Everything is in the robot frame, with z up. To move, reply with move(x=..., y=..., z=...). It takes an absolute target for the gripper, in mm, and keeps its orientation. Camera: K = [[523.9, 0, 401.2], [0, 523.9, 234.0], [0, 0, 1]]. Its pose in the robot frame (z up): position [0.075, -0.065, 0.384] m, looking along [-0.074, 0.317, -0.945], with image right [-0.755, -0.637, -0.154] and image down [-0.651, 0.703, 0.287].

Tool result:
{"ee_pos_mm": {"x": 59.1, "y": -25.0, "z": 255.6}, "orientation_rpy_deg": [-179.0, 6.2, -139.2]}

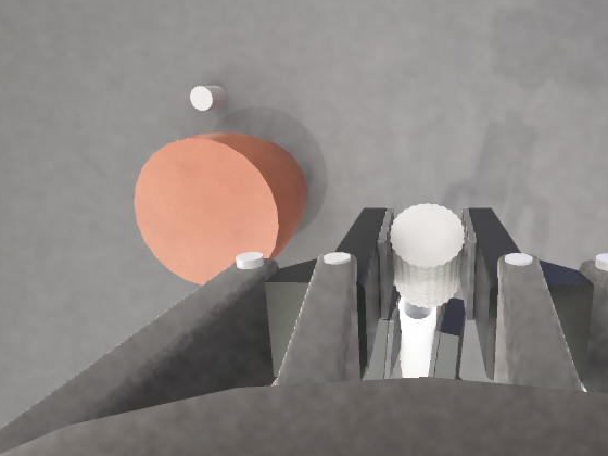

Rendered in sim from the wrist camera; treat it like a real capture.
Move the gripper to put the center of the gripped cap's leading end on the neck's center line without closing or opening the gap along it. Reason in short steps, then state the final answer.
Now at {"x": 59.1, "y": -25.0, "z": 255.6}
Move by {"x": 3.2, "y": 0.7, "z": -1.5}
x: 59.1 + 3.2 = 62.3
y: -25.0 + 0.7 = -24.3
z: 255.6 - 1.5 = 254.1
Answer: move(x=62.3, y=-24.3, z=254.1)
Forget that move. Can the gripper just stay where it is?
move(x=59.1, y=-25.0, z=255.6)
